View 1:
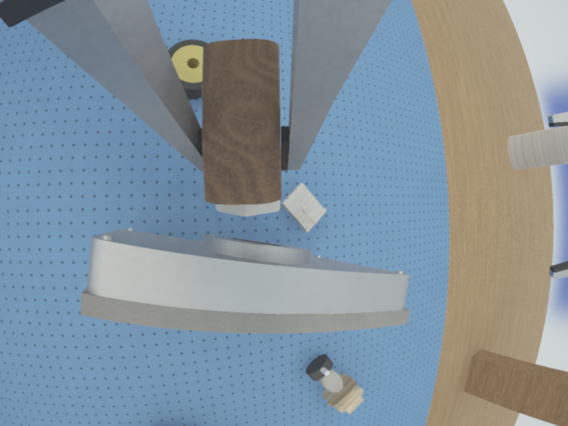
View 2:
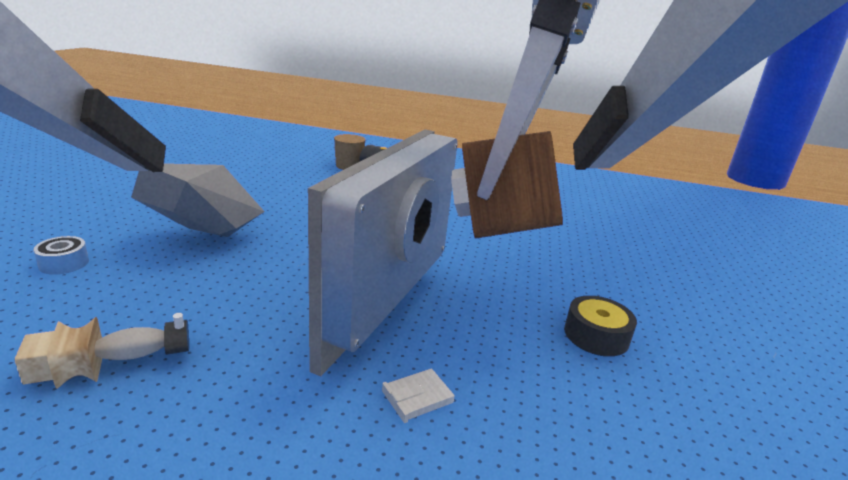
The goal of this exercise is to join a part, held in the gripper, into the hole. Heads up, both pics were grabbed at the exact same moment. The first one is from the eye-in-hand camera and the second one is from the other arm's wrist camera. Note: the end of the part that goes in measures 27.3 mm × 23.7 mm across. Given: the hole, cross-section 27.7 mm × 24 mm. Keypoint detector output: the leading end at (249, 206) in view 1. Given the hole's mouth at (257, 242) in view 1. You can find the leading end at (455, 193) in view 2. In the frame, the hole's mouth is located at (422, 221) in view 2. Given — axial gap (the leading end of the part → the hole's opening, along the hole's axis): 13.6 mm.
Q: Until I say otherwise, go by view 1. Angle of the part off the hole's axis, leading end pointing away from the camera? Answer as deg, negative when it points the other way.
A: +21

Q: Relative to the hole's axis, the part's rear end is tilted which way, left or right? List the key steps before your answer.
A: Leading end at (249, 206)
50 mm back along its center line: (247, 75)
If it were straight, that would be at (269, 92)
The difference has a component of 22.0 px left
At about 2.5 px/mm, that's 22.0 / 2.5 = 8.8 mm
Its rear end leans asin(8.8 / 50) = 10° that way, so its leading end points right
Answer: Left

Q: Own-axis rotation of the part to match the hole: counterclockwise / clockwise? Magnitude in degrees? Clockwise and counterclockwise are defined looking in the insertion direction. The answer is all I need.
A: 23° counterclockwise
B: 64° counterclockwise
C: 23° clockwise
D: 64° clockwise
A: A

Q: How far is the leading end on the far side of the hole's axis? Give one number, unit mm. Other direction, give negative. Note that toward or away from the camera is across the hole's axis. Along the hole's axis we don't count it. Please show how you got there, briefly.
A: View 1: leading end at (249, 206), hole at (257, 242)
View 2: leading end at (455, 193), hole at (422, 221)
Let g be the gap along the axis, d the offset away from view 1's camera, and s the offset to the right in view 1
s ≈ -5.3 mm
In view 1 it looks 13.2 mm out along the axis: 1.0 g + 0.02 d = 13.2
In view 2 it looks -20.1 mm across the axis (down is positive): 0.99 d + 0.12 s = -20.1
Solving: g = 13.6 mm, d = -19.7 mm
Answer: -19.7

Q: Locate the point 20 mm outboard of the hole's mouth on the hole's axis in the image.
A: (263, 198)

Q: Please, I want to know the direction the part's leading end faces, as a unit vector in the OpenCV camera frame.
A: [0.01, 0.96, 0.27]

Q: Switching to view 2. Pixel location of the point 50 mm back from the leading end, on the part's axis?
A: (544, 180)

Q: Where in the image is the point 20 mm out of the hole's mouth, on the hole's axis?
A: (455, 230)

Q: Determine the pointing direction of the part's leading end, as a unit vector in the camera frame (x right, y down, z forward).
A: [-0.98, 0.13, 0.18]

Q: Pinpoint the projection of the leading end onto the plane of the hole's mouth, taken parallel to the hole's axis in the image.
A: (433, 188)

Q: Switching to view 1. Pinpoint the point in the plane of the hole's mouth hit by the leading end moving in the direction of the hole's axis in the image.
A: (244, 241)

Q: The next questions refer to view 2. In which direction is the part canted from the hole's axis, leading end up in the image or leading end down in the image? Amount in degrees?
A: Down, 22°

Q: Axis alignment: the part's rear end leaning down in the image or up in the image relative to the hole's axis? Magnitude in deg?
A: Up, 22°
